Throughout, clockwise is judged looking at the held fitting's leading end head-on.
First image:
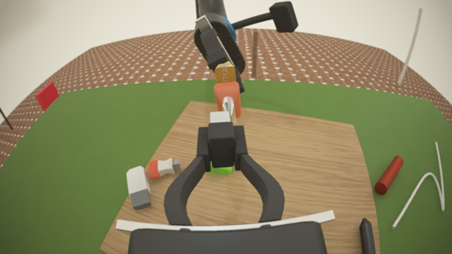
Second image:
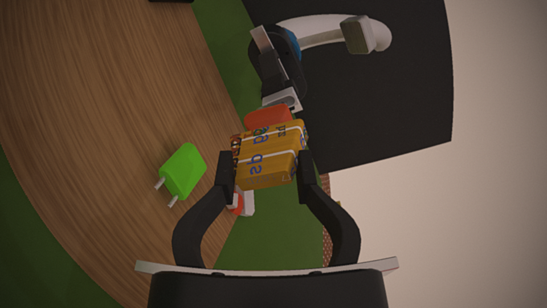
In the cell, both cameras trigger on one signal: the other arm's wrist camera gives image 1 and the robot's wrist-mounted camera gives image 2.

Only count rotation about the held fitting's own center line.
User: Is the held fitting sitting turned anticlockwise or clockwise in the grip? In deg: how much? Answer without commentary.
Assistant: 20.2° clockwise
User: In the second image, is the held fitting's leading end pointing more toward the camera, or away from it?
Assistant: Away
